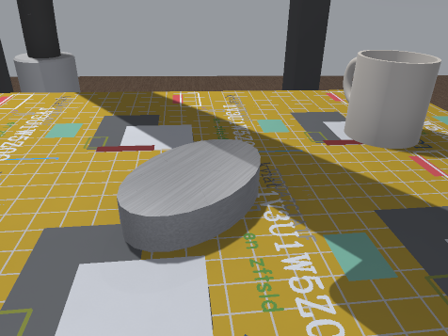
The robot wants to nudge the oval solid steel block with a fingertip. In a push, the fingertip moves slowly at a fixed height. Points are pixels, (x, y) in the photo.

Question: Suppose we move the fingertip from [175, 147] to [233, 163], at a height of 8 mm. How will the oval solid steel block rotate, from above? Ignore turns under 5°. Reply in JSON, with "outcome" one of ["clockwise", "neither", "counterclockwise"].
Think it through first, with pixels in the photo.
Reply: In the photo, it goes mostly right.
The center of mass is at [196, 185]. Projected to the push's height, it's at [196, 191].
The push's line passes above the center of mass.
Pushing right, above the center of mass, turns it clockwise.
Answer: {"outcome": "clockwise"}
